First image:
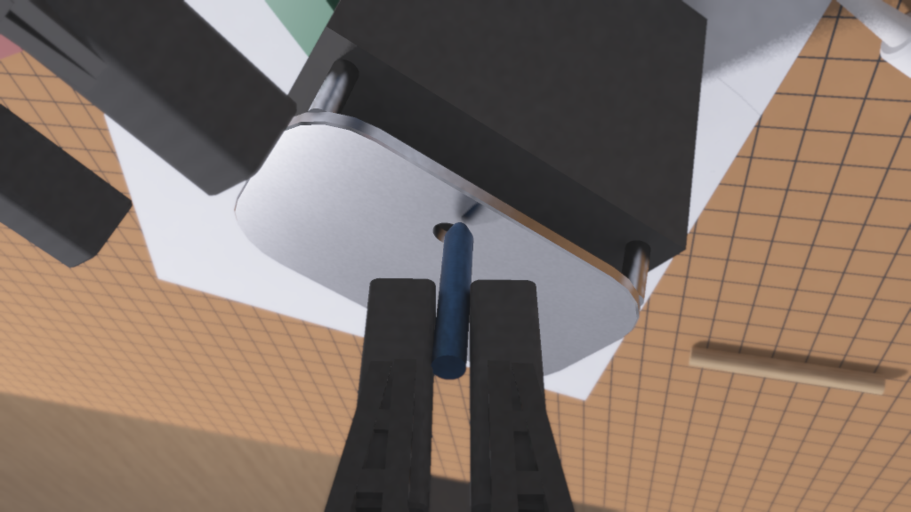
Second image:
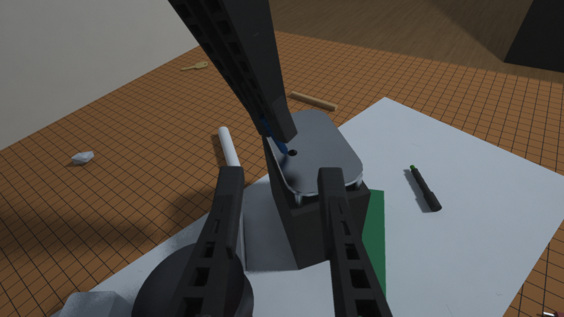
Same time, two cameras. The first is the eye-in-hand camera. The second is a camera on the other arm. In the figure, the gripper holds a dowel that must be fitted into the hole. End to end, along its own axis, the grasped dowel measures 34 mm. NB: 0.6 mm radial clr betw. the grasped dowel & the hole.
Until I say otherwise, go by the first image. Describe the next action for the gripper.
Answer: Tilt the dowel's back end 7.5° to the left and 16.9° away from the viewer, pivoting on its tip. Move the dowel 1.4 mm to the left and 4.1 mm away from the viewer. Then push it straight in.
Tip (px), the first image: (459, 228)
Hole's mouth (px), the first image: (449, 234)
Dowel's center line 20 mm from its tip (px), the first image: (453, 304)
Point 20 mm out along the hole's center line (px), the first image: (420, 325)
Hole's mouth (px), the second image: (292, 152)
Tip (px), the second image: (285, 153)
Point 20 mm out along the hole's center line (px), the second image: (290, 129)
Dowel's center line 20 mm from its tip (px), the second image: (273, 132)
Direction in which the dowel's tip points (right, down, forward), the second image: [0.39, 0.61, 0.69]
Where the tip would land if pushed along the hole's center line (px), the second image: (286, 154)
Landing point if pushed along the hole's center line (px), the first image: (461, 223)
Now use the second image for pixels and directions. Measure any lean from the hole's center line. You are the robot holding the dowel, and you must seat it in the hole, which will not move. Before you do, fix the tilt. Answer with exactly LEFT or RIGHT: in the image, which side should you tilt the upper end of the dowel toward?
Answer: RIGHT
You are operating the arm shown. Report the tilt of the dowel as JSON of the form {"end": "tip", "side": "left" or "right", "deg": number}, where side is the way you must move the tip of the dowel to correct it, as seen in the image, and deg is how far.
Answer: {"end": "tip", "side": "left", "deg": 18.2}
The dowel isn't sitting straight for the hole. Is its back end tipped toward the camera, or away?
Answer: Toward
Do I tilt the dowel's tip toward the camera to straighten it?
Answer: Yes.
